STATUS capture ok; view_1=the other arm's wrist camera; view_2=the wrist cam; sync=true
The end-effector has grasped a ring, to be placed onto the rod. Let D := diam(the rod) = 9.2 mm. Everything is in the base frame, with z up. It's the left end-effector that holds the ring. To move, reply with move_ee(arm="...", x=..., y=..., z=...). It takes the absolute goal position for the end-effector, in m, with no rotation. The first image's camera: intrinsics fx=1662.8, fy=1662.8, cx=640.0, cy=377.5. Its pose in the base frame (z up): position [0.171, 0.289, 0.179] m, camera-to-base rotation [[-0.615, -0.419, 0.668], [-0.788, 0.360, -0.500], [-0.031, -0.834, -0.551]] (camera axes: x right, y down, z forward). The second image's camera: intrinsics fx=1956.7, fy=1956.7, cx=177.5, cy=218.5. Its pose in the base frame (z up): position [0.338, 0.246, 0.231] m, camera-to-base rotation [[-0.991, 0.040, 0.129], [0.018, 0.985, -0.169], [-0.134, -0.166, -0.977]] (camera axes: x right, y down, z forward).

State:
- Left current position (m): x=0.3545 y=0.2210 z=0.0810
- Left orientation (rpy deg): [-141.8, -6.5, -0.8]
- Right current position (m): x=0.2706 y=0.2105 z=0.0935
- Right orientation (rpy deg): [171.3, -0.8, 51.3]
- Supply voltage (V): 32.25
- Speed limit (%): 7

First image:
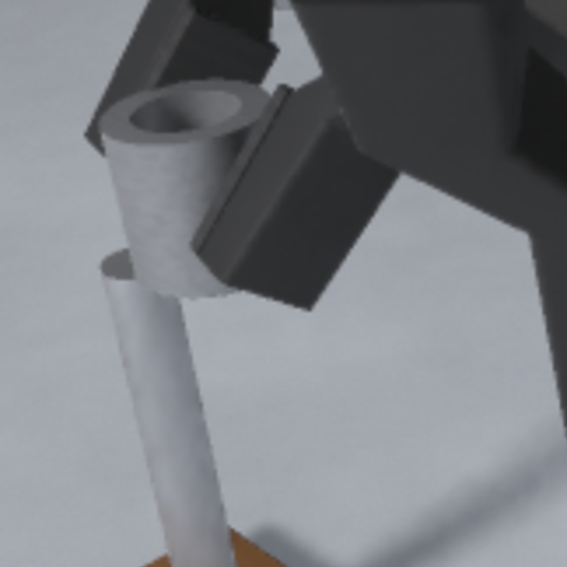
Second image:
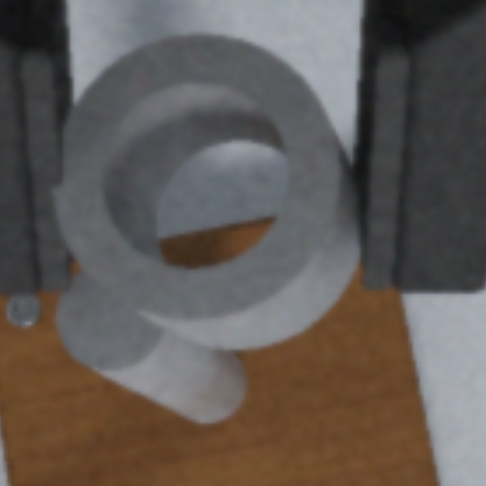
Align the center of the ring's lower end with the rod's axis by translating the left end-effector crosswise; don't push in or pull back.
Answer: move_ee(arm="left", x=0.3654, y=0.2280, z=0.0810)
